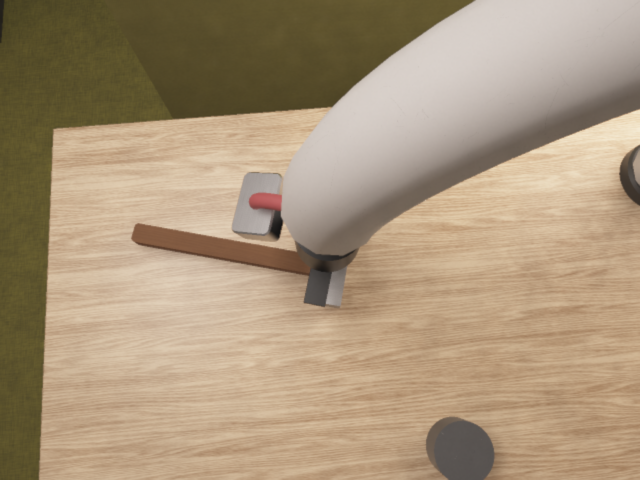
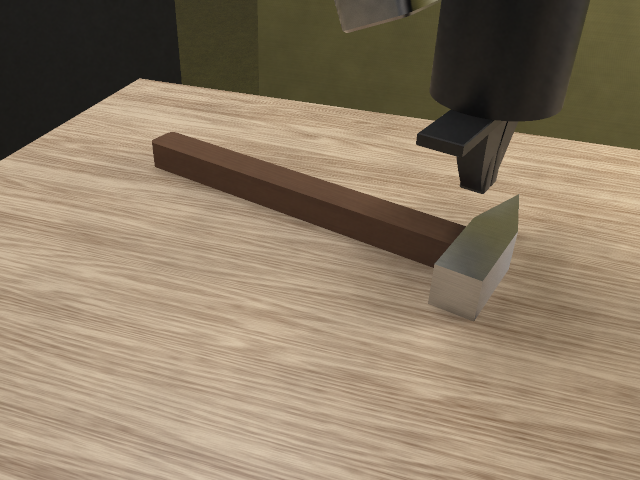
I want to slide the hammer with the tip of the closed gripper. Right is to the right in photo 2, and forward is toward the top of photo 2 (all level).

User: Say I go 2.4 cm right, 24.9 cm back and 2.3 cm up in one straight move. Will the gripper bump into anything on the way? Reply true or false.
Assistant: false
